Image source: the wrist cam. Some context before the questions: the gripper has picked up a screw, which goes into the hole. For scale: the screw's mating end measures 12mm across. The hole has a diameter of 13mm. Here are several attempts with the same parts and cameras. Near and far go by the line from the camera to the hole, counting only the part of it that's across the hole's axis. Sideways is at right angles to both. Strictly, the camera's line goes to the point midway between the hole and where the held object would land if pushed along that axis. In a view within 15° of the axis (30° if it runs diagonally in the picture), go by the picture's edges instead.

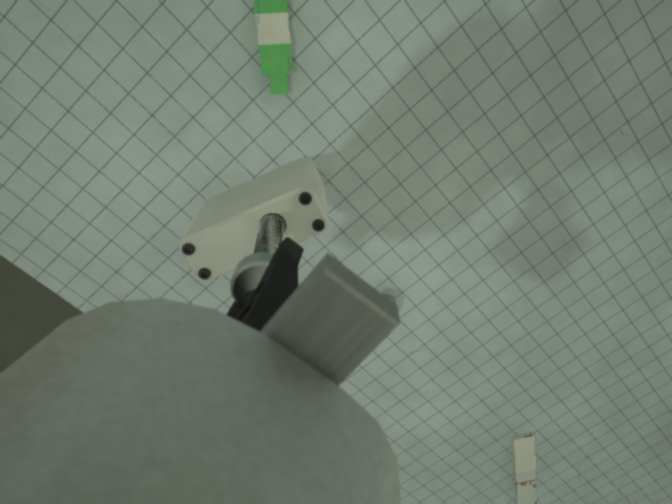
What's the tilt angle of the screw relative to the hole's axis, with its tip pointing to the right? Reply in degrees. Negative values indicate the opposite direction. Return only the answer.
0.1
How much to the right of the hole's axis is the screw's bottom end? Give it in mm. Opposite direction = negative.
-0.3

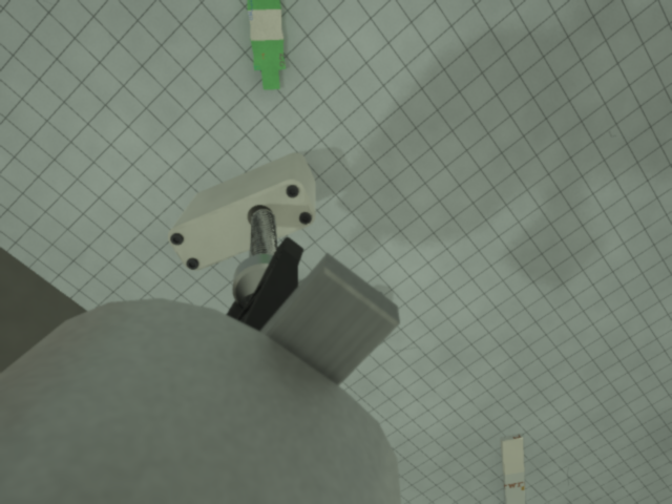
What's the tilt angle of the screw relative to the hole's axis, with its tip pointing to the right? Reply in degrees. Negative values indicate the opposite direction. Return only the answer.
-6.4
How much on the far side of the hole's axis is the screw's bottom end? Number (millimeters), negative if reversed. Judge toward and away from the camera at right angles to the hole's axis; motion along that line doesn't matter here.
-1.5
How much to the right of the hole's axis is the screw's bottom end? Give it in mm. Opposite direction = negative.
1.8

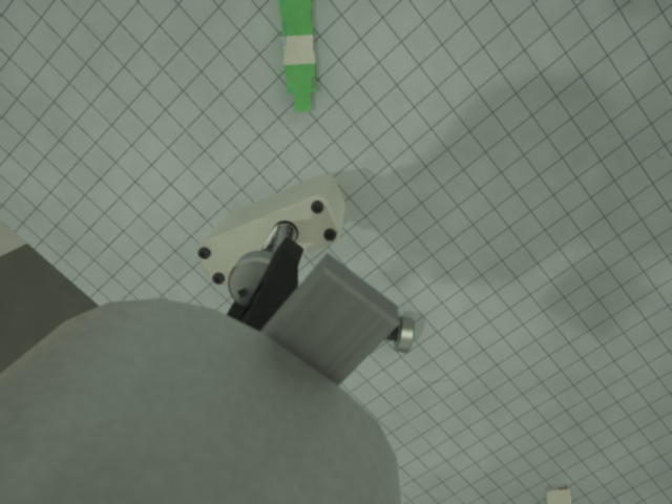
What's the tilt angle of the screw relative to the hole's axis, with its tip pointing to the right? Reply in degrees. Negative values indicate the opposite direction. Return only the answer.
0.0
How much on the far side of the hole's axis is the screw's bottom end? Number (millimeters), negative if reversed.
0.0
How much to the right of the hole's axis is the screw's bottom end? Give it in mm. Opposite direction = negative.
0.0
